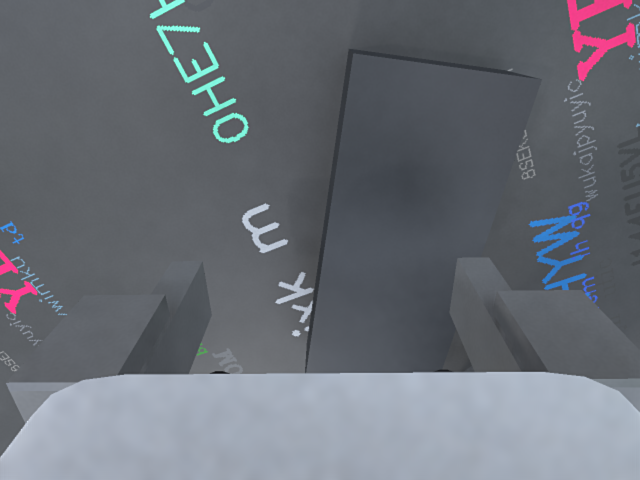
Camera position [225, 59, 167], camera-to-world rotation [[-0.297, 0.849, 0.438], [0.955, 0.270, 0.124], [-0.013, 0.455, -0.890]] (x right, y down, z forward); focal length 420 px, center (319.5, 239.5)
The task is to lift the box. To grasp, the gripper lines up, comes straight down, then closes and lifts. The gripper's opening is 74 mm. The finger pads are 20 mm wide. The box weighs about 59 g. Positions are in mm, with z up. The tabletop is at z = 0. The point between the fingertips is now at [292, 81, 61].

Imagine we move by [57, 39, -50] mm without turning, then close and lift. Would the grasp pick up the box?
Yes

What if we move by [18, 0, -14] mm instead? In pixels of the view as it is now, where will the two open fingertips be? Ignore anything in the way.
[208, 306] and [420, 304]

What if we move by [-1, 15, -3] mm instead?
[259, 294] and [497, 291]

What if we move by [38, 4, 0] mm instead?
[200, 380] and [416, 379]

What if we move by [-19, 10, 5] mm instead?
[249, 251] and [521, 248]

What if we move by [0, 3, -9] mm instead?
[222, 274] and [453, 272]

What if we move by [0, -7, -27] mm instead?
[206, 241] and [414, 238]

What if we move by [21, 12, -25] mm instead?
[245, 304] and [440, 302]
